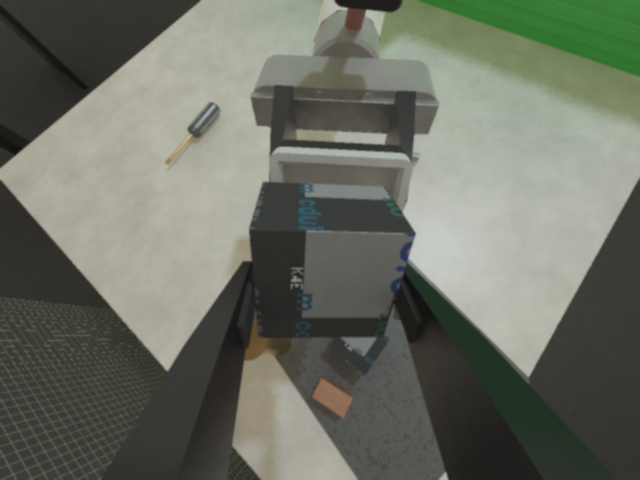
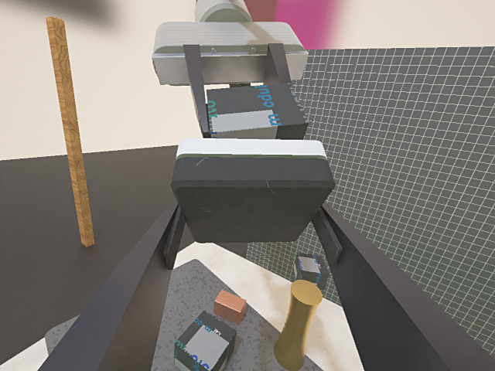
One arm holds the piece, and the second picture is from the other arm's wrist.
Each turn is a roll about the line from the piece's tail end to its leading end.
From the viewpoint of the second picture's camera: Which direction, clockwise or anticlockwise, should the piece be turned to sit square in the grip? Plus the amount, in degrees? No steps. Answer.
2° clockwise

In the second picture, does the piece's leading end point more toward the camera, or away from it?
toward

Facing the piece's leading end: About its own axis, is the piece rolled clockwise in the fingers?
no
